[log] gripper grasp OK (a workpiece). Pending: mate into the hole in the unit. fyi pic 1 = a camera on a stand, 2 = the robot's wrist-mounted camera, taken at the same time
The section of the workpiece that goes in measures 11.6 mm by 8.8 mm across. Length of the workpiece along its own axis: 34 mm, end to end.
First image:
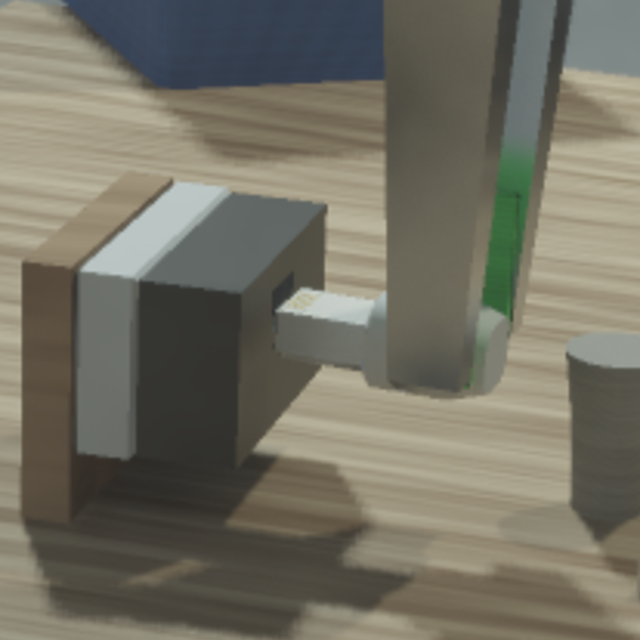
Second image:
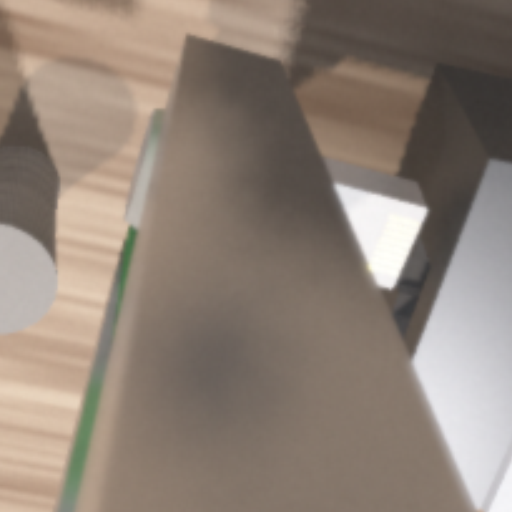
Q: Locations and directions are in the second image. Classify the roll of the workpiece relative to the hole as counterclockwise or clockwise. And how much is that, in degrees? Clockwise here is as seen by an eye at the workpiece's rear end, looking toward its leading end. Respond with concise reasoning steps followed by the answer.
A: Across its leading end, its midline runs from (389, 274) to (423, 195)
Matched to the hole, that would run from (389, 274) to (423, 195)
So it's rolled about 0°
Final answer: 0°
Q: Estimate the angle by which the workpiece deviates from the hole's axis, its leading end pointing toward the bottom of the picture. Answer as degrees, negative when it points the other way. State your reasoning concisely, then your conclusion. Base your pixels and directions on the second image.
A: Leading end at (406, 235)
30 mm back along its center line: (170, 173)
If it were straight, that would be at (166, 189)
The difference has a component of 17.2 px toward the top of the picture
At about 8.49 px/mm, that's 17.2 / 8.49 = 2.0 mm
Its rear end leans asin(2.0 / 30) = 4° that way, so its leading end points toward the bottom of the picture
Final answer: 4
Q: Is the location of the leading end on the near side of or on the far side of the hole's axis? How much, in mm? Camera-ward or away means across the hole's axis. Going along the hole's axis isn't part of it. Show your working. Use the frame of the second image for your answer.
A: The second image: leading end at (406, 235), hole at (410, 291)
The first image: leading end at (287, 319), hole at (282, 301)
Let g be the gap along the axis, d the offset away from the second image's camera, and s the offset downward in the second image
s ≈ -6.6 mm
In the second image it looks 1.6 mm out along the axis: 0.95 g + 0.31 d + 0.01 s = 1.6
In the first image it looks 2.6 mm across the axis (down is positive): 0.66 d - 0.75 s = 2.6
Solving: g = 2.9 mm, d = -3.6 mm
Final answer: 3.6 mm to the near side
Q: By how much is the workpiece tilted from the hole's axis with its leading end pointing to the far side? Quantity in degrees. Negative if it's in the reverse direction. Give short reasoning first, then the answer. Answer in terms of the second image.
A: If it were straight, the workpiece would be seen about 72° from end-on
It's seen about 72° from end-on
Its rear end leans 72 - 72 = 0°
Final answer: 0
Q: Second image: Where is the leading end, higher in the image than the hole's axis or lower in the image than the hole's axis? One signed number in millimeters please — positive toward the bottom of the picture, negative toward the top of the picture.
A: -6.6
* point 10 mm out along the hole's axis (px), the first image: (344, 309)
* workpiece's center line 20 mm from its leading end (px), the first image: (410, 340)
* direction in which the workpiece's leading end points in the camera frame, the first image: [-0.96, -0.18, 0.23]
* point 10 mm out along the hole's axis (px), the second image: (334, 277)
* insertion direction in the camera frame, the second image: [0.97, 0.19, 0.15]
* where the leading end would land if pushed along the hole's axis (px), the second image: (428, 240)
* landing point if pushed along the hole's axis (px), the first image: (269, 316)
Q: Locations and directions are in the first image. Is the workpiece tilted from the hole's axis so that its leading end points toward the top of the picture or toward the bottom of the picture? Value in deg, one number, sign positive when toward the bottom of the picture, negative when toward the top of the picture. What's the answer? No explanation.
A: -2
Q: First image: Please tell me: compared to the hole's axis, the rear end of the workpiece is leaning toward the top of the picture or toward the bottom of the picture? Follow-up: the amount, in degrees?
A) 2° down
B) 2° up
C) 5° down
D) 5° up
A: A
